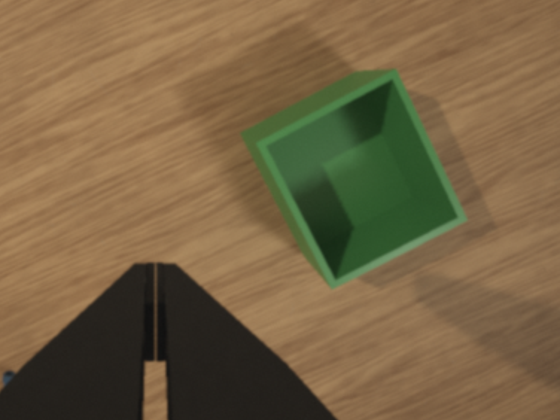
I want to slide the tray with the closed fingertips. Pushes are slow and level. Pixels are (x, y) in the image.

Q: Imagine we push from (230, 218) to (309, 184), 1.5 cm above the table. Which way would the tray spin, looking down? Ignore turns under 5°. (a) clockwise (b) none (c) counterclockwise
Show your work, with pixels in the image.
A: In the image, it goes mostly right.
The center of mass is at (341, 171).
The push's line passes through the center of mass.
Pushing right, through the center of mass, slides it with almost no turn.
Answer: b
